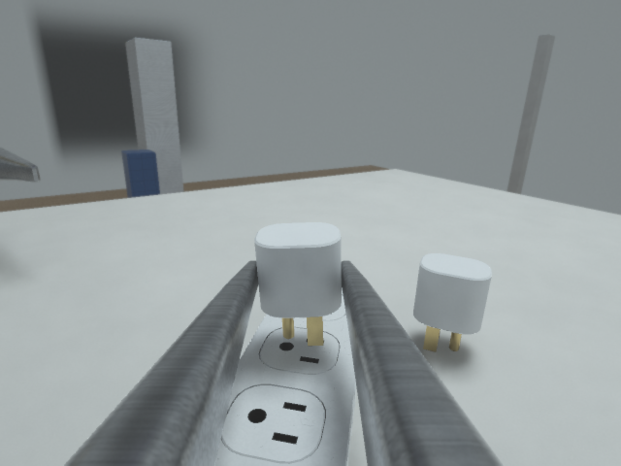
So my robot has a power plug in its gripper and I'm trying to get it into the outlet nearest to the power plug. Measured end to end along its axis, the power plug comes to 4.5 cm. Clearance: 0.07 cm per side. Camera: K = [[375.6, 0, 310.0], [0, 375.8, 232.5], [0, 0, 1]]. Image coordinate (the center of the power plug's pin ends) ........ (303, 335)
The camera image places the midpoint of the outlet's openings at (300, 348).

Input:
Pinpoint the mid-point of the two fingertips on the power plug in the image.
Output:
(300, 270)

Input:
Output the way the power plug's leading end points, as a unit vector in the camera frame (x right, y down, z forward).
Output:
[0.04, 0.94, 0.35]

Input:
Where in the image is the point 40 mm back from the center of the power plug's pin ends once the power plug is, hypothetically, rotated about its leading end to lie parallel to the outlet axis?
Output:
(305, 245)

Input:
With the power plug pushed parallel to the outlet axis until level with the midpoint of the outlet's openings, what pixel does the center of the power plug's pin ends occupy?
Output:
(302, 346)

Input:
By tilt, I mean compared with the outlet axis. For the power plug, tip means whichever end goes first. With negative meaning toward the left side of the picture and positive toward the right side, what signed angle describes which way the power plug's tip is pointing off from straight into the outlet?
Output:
+4°

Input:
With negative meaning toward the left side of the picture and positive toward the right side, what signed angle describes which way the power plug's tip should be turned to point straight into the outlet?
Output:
-4°

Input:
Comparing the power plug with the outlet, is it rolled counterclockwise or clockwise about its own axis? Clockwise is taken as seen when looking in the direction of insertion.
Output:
counterclockwise

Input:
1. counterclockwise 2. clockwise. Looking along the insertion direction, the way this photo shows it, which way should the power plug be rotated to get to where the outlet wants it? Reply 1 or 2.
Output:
2

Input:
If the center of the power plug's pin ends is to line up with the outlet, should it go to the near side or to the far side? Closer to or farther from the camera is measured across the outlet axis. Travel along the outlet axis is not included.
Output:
near side

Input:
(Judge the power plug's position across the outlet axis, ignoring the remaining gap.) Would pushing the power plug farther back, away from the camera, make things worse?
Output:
Yes

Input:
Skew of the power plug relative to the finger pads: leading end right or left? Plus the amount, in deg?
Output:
right, 2°
